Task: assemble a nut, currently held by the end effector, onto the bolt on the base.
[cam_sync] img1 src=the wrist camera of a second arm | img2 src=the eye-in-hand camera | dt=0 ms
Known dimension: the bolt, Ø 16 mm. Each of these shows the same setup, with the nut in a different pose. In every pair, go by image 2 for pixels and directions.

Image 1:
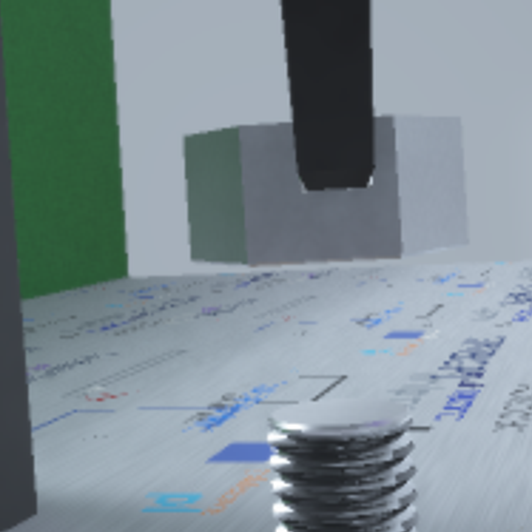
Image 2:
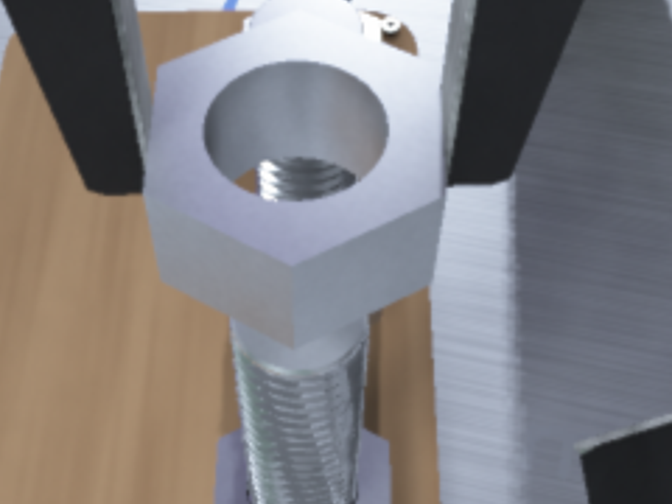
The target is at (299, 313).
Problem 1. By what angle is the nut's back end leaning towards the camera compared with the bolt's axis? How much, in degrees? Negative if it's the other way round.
0.0

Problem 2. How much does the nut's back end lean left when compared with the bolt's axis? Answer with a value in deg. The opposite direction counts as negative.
0.0

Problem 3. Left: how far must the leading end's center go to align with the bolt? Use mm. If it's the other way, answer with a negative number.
0.0

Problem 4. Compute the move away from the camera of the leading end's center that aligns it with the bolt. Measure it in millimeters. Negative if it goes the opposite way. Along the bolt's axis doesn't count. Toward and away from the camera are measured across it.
0.0

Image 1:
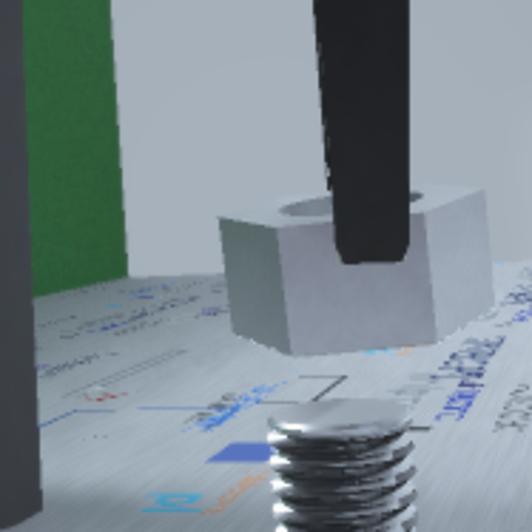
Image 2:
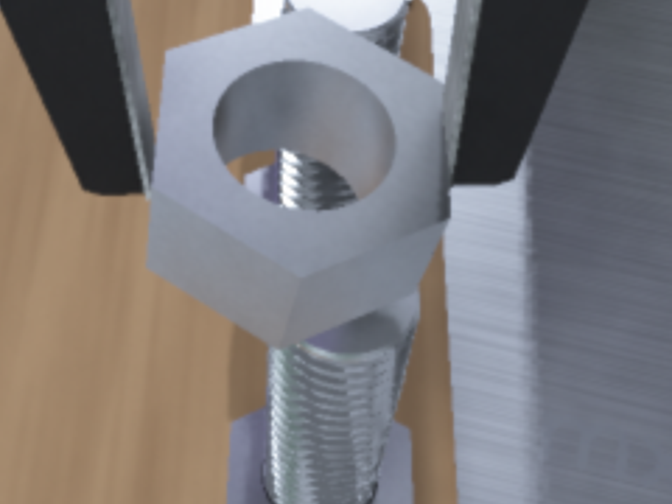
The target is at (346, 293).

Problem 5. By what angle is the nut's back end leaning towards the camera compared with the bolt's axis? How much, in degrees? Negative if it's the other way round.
2.0

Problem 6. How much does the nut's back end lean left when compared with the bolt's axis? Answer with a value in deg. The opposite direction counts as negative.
-6.7

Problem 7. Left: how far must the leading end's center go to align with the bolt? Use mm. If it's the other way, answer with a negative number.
-7.1

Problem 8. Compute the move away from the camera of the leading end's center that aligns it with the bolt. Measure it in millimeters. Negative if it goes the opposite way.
-2.7

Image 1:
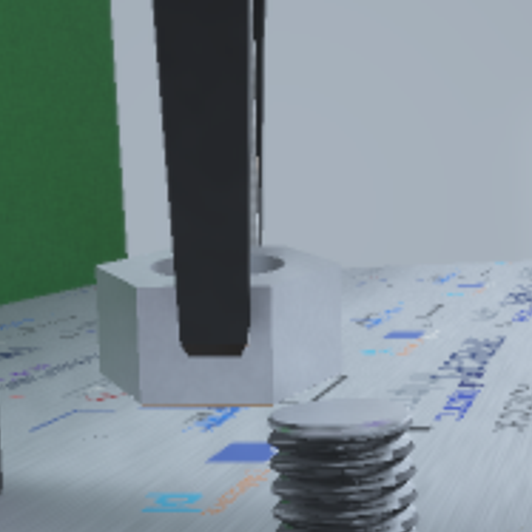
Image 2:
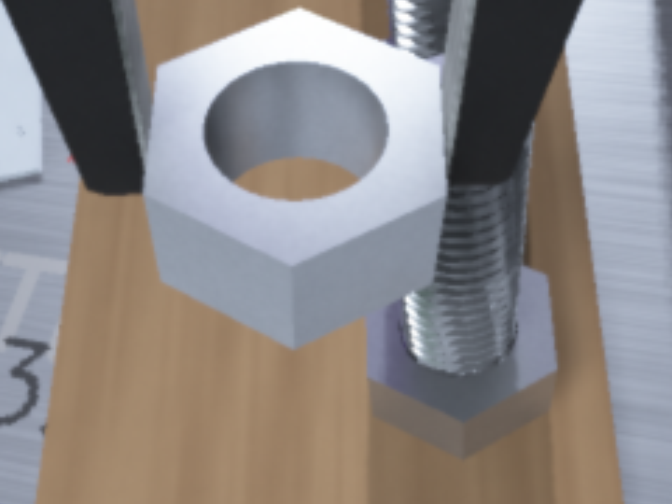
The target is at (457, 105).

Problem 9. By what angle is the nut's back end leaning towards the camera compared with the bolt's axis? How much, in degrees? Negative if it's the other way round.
-2.5

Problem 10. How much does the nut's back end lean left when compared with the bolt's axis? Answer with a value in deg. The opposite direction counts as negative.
-6.6

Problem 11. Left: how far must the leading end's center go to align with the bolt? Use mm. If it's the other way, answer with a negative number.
-17.1

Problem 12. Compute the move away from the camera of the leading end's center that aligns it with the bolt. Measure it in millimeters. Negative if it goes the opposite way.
13.5

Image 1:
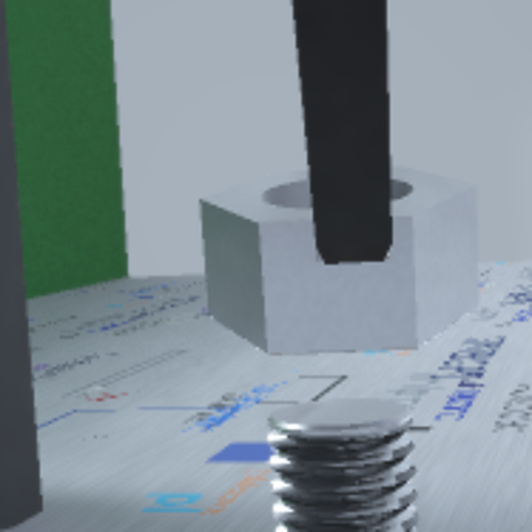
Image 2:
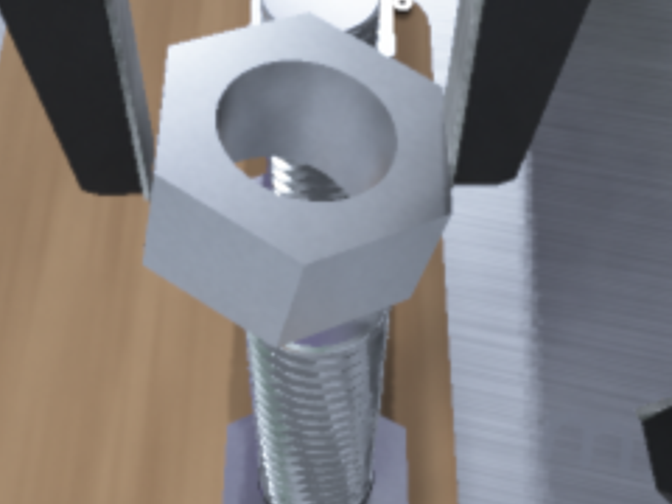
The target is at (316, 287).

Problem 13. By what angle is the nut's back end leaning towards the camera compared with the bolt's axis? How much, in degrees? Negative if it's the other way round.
-0.4

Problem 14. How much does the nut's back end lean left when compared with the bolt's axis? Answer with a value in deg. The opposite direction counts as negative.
-11.6

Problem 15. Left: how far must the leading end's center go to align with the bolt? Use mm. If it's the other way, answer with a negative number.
-3.6

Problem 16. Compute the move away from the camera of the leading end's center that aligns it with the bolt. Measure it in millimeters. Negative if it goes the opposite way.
-1.2

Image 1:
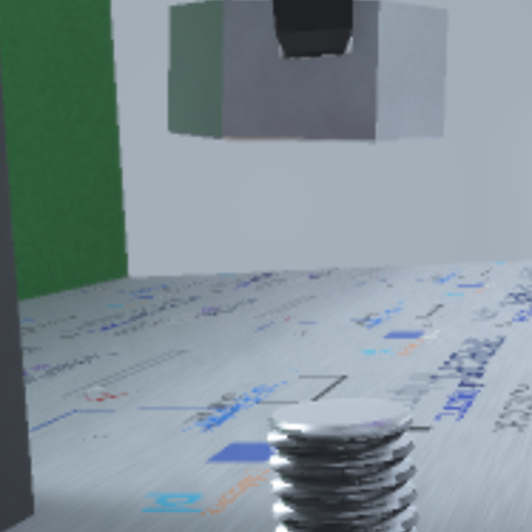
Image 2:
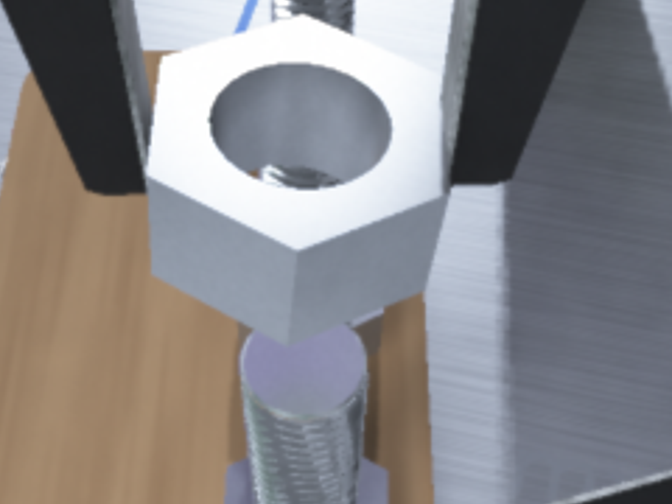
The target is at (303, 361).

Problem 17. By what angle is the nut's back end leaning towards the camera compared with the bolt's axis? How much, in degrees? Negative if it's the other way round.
-4.8

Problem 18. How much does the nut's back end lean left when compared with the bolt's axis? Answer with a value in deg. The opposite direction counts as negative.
-4.8

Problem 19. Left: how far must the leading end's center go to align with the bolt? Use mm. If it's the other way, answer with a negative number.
-1.1

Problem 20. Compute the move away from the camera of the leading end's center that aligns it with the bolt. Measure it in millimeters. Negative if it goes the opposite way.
1.7

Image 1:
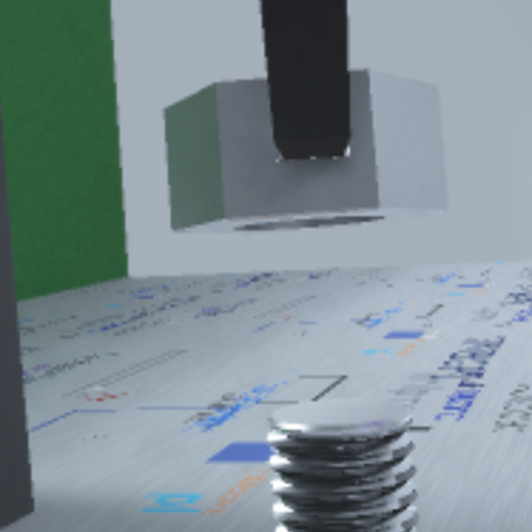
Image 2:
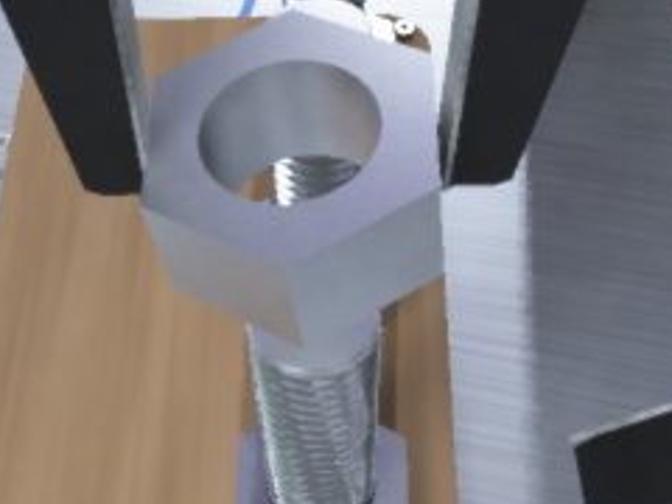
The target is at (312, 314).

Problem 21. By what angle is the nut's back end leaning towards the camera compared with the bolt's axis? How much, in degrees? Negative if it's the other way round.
0.6

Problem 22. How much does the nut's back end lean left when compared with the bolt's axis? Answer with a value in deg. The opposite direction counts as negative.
5.3

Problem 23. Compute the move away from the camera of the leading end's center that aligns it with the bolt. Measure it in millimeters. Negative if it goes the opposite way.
1.9
